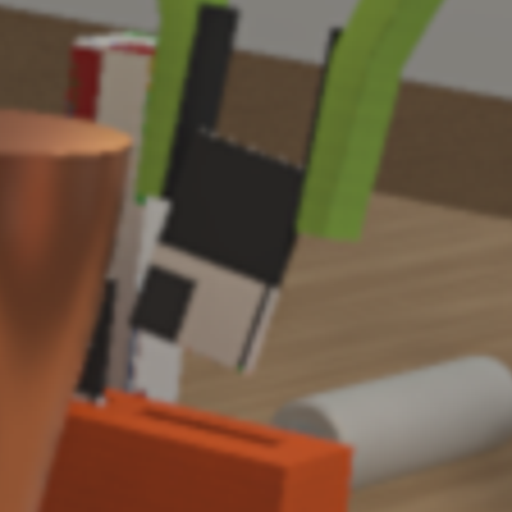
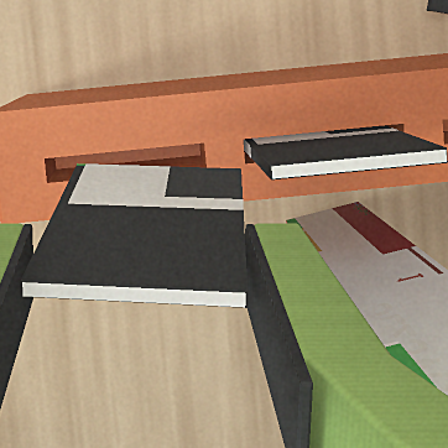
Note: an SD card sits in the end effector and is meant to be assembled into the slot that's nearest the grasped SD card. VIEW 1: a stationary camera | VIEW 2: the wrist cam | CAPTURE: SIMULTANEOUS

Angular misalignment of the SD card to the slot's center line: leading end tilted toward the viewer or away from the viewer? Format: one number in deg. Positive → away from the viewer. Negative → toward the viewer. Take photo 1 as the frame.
-6
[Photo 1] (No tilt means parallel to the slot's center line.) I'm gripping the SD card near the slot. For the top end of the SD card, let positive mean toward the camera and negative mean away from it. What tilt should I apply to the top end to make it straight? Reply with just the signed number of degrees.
6
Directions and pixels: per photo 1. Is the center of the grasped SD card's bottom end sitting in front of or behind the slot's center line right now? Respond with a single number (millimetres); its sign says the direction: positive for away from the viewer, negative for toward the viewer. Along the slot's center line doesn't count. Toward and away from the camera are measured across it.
+2.9
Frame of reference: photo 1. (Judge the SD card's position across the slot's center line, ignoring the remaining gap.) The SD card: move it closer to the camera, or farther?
Closer
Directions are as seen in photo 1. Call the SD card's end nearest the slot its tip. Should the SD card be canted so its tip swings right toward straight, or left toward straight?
Right
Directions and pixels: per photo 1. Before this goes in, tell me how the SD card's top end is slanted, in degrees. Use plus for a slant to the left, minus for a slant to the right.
-13°
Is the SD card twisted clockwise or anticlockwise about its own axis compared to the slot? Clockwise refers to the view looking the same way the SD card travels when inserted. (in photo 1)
clockwise
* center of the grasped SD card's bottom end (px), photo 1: [188, 349]
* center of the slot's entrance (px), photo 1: [208, 427]
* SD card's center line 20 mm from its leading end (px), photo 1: [231, 225]
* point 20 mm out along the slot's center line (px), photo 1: [222, 298]
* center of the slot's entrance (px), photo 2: [125, 163]
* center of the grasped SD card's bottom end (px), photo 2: [158, 172]
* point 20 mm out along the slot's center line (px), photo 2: [121, 188]
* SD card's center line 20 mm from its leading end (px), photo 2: [144, 238]
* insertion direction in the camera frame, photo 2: [0.00, -0.07, 1.00]
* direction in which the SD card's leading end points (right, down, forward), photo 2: [0.11, -0.30, 0.95]
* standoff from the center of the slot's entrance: 11.0 mm
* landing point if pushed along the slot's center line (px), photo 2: [157, 159]
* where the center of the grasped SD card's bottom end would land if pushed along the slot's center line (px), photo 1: [180, 420]
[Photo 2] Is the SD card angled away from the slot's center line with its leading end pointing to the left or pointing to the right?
right
